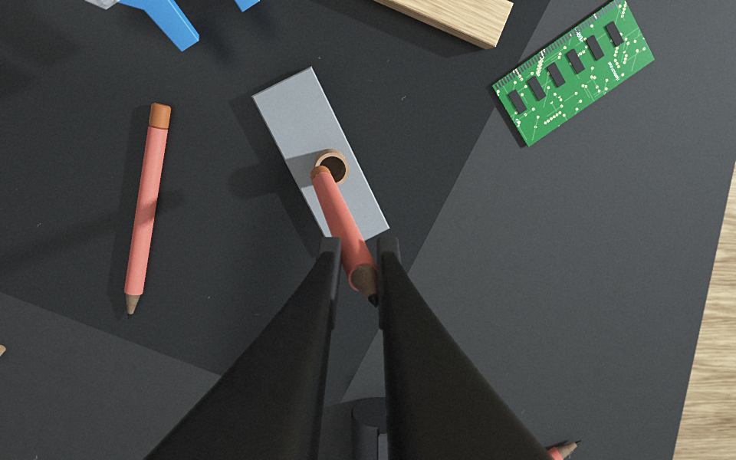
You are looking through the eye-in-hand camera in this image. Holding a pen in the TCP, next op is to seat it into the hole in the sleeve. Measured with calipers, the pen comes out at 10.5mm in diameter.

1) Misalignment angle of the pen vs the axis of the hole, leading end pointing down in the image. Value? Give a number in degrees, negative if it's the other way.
-9
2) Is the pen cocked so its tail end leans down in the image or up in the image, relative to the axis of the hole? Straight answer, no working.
Down
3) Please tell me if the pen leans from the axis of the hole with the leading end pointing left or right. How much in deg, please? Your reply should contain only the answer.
5° left
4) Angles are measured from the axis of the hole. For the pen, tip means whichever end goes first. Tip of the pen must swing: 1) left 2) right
2
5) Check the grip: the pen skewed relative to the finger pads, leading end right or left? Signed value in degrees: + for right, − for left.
-12
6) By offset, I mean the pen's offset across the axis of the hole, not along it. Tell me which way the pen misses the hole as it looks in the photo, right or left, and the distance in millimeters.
Left, 7 millimeters
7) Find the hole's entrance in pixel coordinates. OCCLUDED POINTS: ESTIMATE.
[332, 169]
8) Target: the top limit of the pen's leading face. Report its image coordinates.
[320, 166]
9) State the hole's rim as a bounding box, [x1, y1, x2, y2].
[318, 156, 345, 183]
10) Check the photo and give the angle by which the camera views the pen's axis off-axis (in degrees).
19
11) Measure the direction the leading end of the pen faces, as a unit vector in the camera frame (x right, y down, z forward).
[-0.20, -0.38, 0.90]
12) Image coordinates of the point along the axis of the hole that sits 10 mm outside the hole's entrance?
[333, 172]
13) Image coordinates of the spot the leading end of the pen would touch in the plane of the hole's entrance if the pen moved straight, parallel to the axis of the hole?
[318, 169]
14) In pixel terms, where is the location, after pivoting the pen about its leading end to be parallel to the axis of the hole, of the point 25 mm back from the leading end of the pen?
[321, 182]
